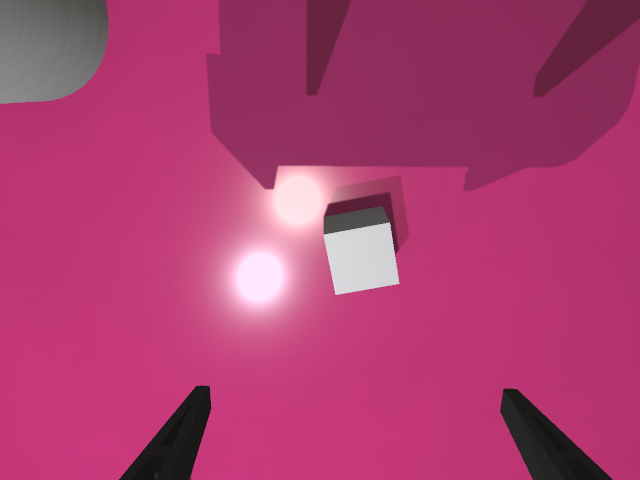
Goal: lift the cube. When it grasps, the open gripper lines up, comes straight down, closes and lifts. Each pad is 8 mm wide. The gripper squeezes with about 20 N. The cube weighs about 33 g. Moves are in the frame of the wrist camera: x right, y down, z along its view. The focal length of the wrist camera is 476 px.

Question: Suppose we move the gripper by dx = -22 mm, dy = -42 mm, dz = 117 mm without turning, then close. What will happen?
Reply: A finger hits the cube on the way in.

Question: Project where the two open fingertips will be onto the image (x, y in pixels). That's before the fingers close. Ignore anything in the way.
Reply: (220, 245) and (377, 247)
